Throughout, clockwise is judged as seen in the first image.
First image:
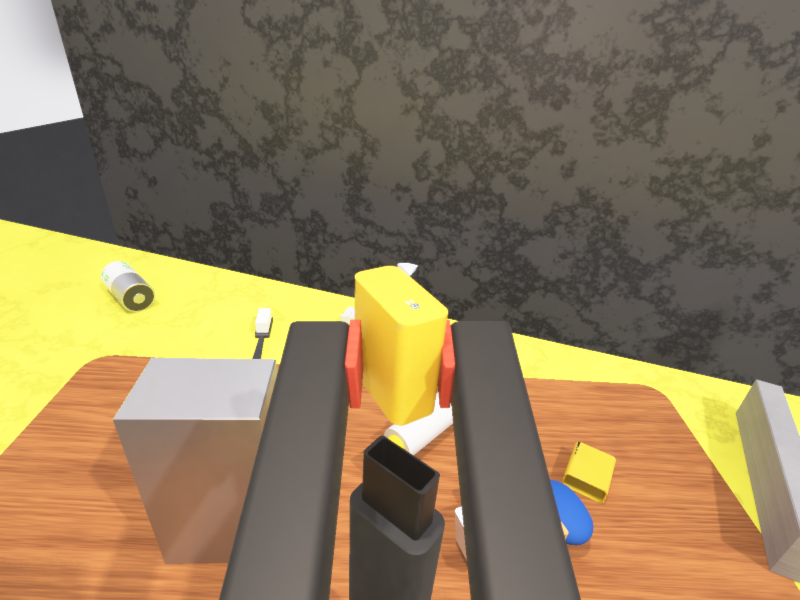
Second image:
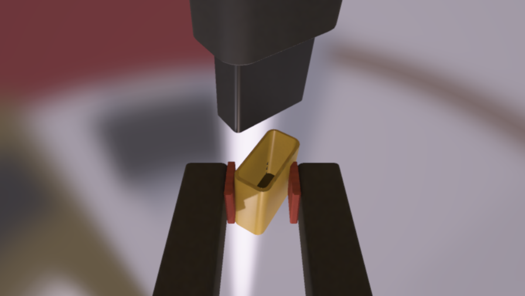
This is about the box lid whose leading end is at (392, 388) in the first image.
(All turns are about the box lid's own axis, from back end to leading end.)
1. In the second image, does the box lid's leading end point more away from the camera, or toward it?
Toward

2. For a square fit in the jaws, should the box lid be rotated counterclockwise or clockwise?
Clockwise
